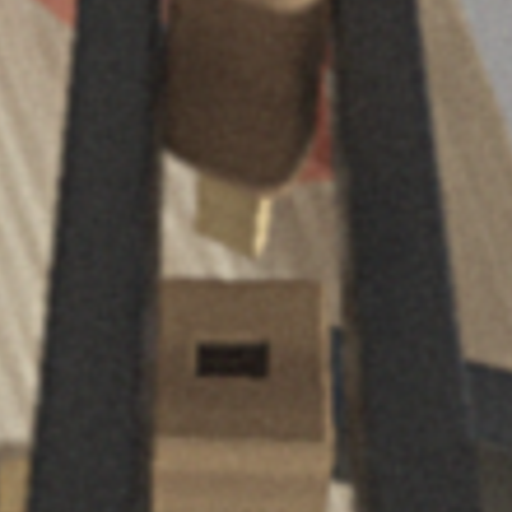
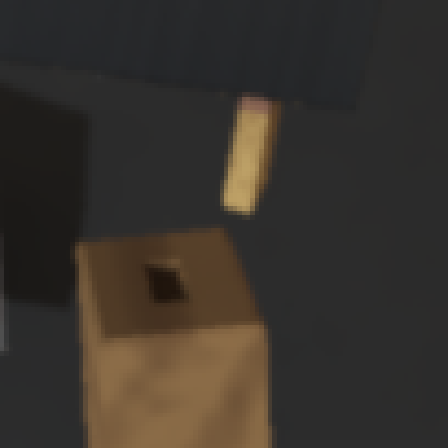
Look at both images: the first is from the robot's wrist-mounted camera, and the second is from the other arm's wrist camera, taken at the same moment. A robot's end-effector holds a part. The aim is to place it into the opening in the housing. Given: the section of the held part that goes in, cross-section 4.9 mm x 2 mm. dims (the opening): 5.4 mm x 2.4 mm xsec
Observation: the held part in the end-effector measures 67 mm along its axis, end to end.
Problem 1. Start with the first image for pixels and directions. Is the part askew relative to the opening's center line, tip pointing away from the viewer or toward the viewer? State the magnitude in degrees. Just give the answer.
10.2° toward
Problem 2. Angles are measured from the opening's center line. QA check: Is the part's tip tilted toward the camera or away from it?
The tip is tilted 10.2° toward the camera.
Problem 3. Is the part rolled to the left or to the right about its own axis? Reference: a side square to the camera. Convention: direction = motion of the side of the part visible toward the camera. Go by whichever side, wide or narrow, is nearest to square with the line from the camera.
left
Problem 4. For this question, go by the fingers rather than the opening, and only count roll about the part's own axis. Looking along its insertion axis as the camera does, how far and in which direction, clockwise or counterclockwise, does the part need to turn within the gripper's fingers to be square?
It needs to turn 24.0° counterclockwise in the fingers.
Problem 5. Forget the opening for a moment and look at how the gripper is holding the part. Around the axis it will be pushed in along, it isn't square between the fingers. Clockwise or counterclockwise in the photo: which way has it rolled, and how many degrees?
clockwise, 24.0 degrees
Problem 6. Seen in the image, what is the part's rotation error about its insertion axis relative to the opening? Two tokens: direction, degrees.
clockwise 24.3
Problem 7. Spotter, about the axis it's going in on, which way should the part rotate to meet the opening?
Counterclockwise
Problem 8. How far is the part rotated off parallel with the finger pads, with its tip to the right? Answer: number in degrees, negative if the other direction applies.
-4.1
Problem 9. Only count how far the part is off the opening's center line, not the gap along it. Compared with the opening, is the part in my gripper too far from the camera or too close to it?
It's too far from the camera.
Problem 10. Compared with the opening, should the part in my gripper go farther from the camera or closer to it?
It should go closer to the camera.
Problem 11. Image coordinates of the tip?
(228, 236)
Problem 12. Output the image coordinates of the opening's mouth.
(231, 358)
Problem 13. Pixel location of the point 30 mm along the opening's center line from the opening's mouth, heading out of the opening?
(231, 146)
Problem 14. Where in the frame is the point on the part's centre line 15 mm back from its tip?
(241, 94)
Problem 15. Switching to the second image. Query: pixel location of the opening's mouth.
(166, 280)
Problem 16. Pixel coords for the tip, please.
(244, 194)
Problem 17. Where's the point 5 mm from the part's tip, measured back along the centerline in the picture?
(256, 128)
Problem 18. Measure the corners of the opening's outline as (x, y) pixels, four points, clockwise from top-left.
(143, 263), (177, 259), (190, 299), (154, 302)
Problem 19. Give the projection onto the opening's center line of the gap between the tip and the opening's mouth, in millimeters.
6
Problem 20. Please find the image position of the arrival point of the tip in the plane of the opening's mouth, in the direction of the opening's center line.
(246, 271)
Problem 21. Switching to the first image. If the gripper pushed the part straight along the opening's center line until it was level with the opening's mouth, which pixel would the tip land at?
(228, 273)
